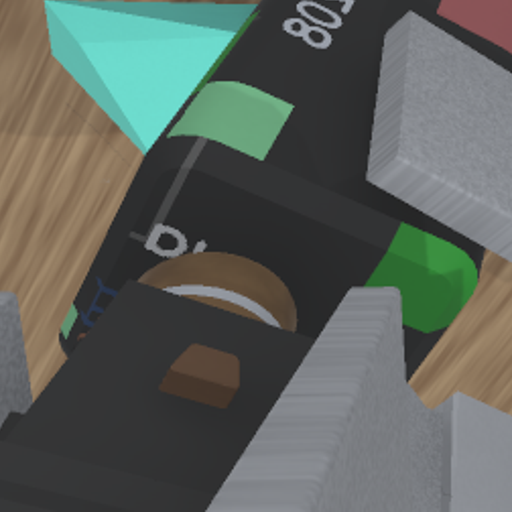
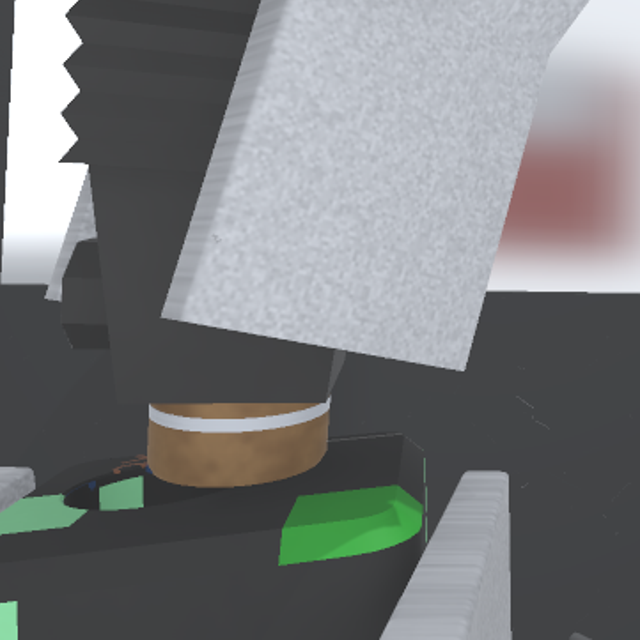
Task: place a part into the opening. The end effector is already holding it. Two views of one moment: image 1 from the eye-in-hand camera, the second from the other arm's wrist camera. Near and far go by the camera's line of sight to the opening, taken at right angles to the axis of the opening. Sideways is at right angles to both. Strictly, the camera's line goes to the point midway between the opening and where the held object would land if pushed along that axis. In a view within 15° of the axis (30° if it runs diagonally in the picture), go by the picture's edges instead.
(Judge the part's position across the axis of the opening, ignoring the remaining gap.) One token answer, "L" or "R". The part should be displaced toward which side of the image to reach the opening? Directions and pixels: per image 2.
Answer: L
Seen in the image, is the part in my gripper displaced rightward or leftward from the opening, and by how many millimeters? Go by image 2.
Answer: Rightward, 5.6 mm
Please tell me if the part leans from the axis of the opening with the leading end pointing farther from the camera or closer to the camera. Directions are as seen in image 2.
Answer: Farther
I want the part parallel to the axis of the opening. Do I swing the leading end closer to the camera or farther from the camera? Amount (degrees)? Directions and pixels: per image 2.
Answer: Closer, 5.2 degrees
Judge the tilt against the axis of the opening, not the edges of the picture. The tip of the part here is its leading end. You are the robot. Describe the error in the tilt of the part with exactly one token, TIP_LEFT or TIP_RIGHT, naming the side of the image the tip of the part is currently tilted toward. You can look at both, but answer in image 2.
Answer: TIP_LEFT
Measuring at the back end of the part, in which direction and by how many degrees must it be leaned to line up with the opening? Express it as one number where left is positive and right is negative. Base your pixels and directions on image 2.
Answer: +4.1°
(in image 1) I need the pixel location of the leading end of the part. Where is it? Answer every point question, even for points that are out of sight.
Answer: (215, 310)
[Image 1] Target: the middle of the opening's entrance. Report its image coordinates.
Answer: (207, 343)
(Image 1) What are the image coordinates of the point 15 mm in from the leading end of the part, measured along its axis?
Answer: (159, 449)
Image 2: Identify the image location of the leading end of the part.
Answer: (240, 459)
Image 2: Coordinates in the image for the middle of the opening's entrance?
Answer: (166, 480)
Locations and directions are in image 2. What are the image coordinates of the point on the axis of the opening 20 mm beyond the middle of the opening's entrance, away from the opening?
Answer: (159, 249)
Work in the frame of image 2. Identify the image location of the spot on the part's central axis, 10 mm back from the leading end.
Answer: (246, 349)
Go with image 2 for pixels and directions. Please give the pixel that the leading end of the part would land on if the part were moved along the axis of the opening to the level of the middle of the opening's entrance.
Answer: (240, 469)
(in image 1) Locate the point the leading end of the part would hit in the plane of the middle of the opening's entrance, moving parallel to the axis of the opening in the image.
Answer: (219, 302)
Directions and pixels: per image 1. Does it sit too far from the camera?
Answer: No.
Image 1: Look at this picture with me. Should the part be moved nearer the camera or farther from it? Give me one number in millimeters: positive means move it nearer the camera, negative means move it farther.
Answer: -5.6 mm
